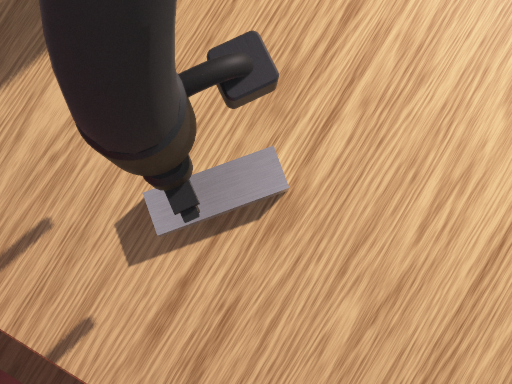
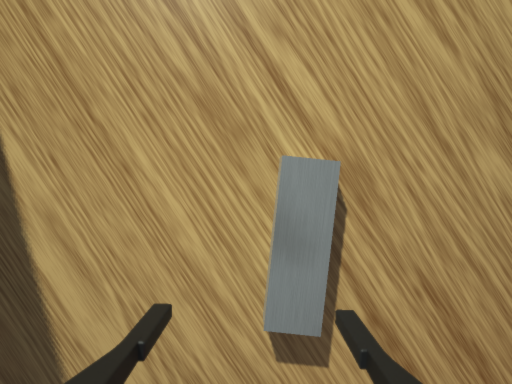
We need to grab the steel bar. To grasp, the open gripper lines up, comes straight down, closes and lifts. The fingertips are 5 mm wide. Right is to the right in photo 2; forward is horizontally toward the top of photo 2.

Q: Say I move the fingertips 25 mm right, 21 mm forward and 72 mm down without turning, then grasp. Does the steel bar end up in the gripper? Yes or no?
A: Yes

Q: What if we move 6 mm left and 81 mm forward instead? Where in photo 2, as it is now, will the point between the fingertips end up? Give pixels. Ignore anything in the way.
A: (240, 150)

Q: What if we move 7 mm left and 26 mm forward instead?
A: (240, 261)
